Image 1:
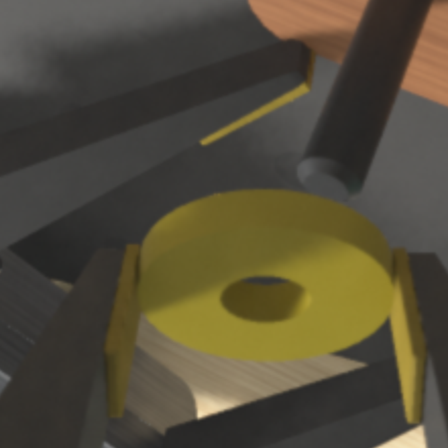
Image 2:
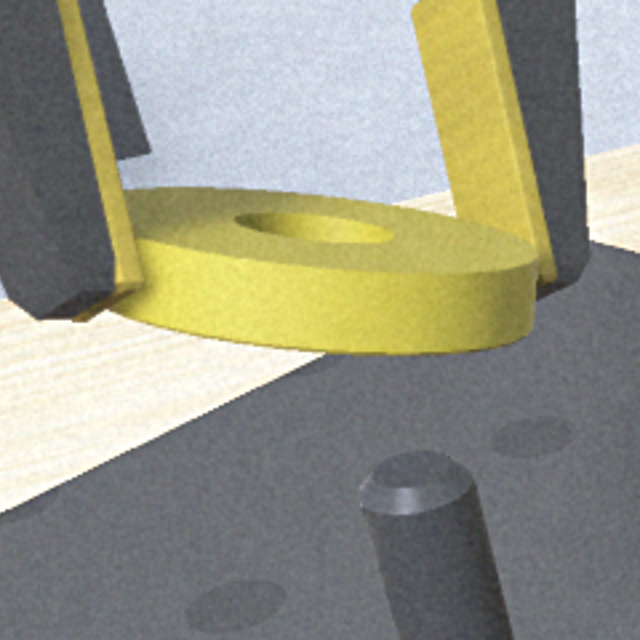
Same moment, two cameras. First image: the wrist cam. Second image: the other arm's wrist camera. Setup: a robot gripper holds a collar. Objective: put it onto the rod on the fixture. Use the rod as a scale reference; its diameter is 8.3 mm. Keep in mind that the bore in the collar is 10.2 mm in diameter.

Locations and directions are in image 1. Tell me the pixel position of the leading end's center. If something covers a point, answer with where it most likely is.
(265, 261)

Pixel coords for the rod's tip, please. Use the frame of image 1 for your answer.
(325, 188)

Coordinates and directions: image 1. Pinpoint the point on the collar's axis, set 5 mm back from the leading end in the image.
(265, 298)

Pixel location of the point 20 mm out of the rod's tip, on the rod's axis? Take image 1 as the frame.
(271, 324)

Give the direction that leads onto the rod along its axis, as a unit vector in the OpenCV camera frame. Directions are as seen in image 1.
[0.36, -0.75, 0.56]

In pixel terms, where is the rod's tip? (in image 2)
(411, 469)

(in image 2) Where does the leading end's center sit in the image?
(314, 306)

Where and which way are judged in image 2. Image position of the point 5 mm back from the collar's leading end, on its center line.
(315, 229)

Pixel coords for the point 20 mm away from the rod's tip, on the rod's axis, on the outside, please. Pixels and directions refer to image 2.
(339, 196)

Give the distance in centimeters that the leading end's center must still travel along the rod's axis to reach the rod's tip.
1.32 cm

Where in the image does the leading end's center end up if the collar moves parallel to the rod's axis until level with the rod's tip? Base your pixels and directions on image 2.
(363, 480)

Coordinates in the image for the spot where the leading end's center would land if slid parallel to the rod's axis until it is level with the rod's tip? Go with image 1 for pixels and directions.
(301, 174)

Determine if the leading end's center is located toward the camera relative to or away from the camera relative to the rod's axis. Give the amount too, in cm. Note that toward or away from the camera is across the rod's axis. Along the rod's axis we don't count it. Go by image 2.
0.01 cm toward

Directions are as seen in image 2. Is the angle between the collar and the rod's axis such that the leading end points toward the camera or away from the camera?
Toward

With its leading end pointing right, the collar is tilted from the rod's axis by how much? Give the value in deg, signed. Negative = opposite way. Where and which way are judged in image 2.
-16

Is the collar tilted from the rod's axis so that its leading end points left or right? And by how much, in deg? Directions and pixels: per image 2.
16 degrees left

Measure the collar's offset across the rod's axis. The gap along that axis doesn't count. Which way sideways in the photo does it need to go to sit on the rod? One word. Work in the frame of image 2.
right

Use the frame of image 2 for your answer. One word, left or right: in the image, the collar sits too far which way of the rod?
left

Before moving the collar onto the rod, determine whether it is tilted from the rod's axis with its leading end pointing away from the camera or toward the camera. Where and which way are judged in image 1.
Away

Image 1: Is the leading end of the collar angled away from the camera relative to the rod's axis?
Yes

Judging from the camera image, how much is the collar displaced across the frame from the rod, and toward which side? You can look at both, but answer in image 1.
3.3 mm toward the left

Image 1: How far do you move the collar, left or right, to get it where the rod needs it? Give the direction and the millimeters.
3.3 mm right
